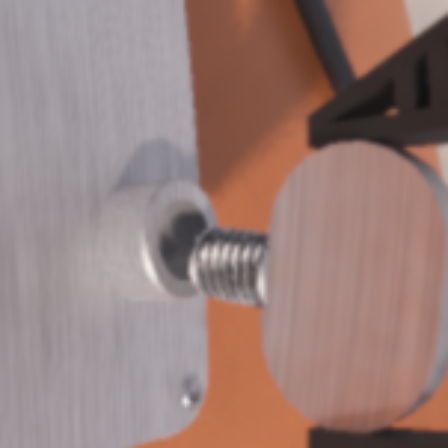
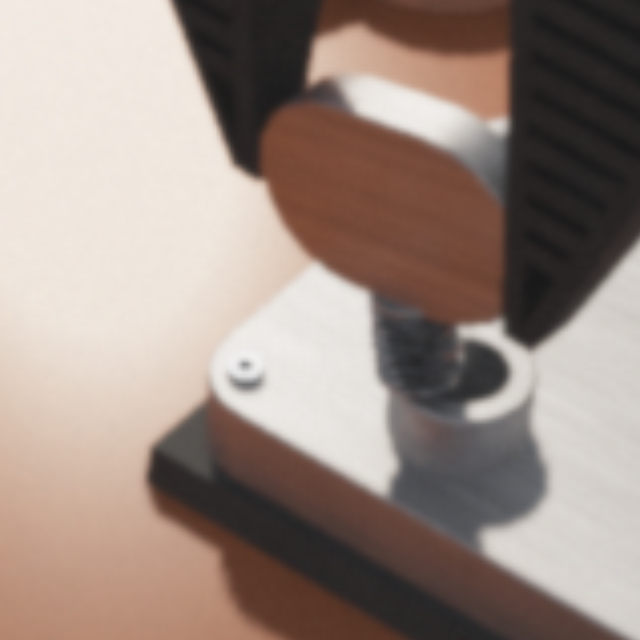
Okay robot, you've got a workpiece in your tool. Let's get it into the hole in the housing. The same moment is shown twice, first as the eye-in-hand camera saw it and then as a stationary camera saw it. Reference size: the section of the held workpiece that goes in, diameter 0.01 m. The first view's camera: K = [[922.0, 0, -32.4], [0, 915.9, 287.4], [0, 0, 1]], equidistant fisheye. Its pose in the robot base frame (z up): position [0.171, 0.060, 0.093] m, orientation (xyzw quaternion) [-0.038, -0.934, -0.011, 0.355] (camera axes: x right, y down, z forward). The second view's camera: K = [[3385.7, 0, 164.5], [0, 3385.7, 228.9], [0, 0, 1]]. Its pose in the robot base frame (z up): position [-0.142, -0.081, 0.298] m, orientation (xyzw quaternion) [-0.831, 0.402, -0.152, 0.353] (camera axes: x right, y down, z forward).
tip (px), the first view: (210, 260)
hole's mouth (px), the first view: (184, 239)
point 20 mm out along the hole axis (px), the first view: (314, 233)
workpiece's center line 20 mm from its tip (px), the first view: (338, 283)
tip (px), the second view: (418, 371)
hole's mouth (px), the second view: (463, 369)
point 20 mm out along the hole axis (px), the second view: (477, 234)
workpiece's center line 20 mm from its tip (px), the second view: (406, 224)
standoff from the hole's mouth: 1 mm
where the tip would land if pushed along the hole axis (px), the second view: (418, 376)
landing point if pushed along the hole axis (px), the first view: (205, 261)
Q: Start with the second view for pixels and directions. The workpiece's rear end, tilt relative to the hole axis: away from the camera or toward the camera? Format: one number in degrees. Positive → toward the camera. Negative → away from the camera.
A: -5
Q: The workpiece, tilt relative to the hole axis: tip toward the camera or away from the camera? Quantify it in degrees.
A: 5° toward
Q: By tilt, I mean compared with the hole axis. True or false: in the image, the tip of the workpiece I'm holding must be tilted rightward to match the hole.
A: False
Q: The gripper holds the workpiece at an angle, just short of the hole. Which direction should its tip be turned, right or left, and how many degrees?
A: Left, 8 degrees
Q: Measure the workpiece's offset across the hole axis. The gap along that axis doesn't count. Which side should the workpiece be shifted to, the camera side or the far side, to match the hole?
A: The far side, 2 mm.
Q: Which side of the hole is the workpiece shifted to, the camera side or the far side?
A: The camera side, 2 mm.
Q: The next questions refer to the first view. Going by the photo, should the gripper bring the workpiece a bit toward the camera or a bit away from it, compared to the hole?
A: A bit toward the camera, 4 mm.
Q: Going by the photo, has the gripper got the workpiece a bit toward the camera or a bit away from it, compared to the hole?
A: A bit away from the camera, 4 mm.
